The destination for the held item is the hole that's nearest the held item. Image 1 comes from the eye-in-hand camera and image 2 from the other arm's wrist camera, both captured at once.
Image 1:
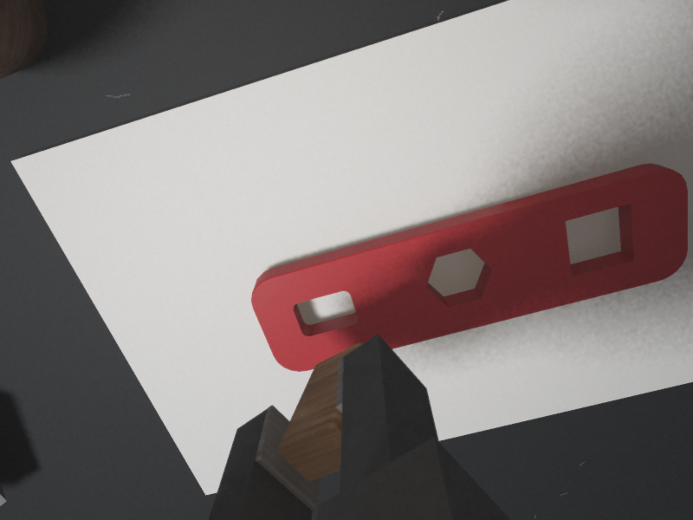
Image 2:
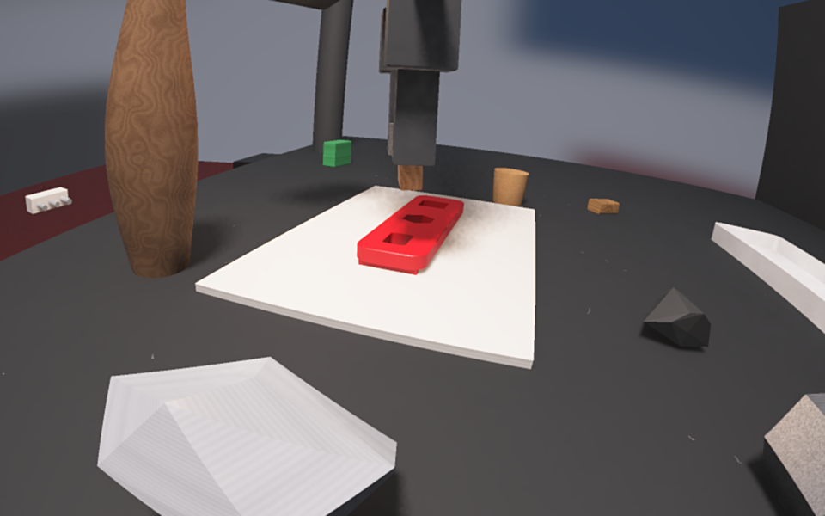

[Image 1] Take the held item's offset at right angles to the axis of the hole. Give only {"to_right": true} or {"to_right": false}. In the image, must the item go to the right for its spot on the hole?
{"to_right": false}
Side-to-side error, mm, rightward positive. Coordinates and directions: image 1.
7 mm
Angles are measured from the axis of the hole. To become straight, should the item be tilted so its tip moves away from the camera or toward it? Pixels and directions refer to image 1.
It should be tilted so its tip moves away from the camera.
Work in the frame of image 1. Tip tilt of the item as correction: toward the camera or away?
As correction, the tip should be tilted 5° away from the camera.
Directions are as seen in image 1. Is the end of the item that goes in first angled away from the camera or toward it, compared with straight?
toward
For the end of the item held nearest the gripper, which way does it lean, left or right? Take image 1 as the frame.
left
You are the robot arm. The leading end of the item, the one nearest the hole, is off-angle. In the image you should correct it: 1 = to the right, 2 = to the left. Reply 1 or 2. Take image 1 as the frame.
2
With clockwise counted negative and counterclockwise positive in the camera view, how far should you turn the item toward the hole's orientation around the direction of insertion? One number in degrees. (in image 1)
-22°
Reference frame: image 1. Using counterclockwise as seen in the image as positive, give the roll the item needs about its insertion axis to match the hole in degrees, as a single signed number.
-22
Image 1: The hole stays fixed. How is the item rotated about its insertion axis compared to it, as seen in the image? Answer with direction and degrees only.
counterclockwise 22 degrees
